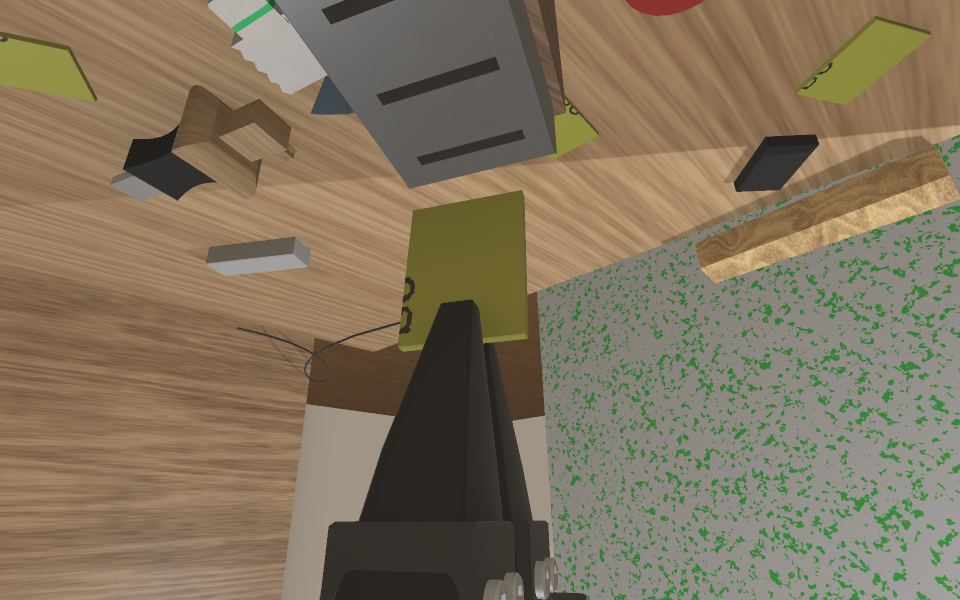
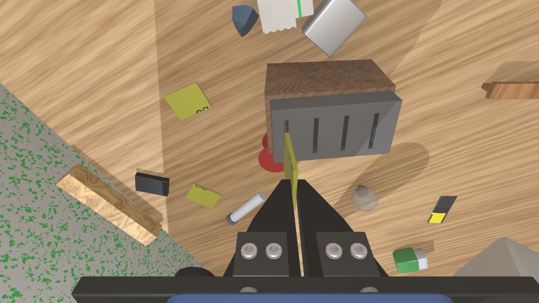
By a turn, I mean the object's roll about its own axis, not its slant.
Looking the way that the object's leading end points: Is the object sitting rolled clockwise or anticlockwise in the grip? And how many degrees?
0°
